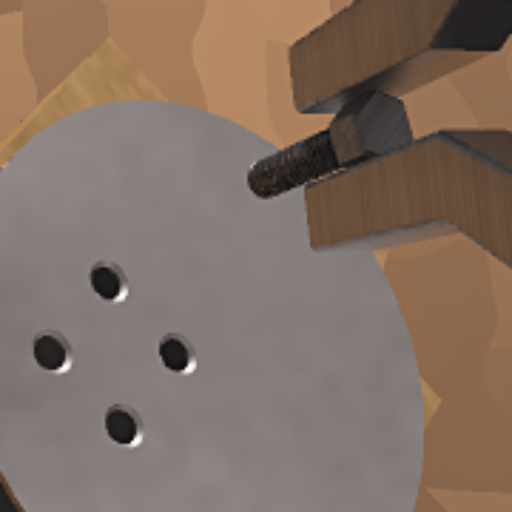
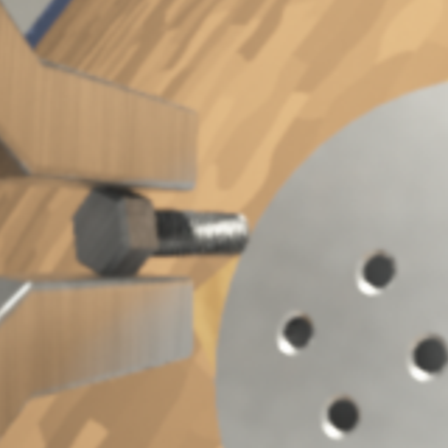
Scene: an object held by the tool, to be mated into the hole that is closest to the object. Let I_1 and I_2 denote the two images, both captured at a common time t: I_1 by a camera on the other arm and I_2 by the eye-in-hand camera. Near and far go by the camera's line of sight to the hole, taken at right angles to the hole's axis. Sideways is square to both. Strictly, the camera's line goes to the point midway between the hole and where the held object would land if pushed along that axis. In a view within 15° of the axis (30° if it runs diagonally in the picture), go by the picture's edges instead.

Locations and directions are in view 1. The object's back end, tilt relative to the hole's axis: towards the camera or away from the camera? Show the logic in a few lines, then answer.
Tip at (262, 180)
20 mm back along its center line: (362, 136)
If it were straight, that would be at (365, 112)
The difference has a component of 12.7 px towards the camera
At about 4.93 px/mm, that's 12.7 / 4.93 = 2.6 mm
Its back end leans asin(2.6 / 20) = 7° that way, so its tip points away from the camera
So: towards

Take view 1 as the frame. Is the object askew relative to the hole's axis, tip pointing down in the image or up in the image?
up
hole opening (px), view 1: (109, 281)
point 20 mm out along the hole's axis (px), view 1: (179, 235)
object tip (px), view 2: (234, 234)
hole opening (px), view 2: (376, 271)
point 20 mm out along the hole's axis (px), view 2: (325, 253)
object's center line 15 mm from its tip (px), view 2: (154, 232)
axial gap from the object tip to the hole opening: 41.9 mm
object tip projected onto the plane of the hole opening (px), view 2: (364, 276)
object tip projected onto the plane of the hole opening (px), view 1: (100, 287)

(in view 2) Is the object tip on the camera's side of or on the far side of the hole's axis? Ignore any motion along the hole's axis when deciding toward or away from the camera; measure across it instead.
far side
